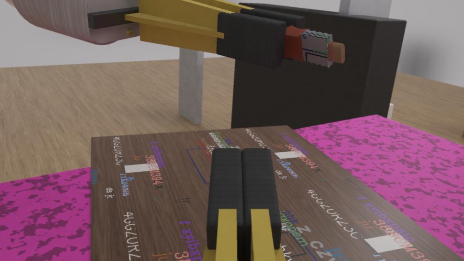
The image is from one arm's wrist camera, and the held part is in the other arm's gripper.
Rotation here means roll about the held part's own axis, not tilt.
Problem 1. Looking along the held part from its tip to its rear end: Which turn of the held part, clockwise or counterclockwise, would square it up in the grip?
clockwise
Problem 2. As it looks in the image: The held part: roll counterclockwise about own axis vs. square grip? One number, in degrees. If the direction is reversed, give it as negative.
20
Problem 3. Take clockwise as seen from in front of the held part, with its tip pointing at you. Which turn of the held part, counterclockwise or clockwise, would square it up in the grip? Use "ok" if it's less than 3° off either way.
clockwise
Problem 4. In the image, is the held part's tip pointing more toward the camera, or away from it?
toward
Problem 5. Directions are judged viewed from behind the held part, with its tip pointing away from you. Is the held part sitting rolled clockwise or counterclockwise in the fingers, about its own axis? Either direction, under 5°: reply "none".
clockwise
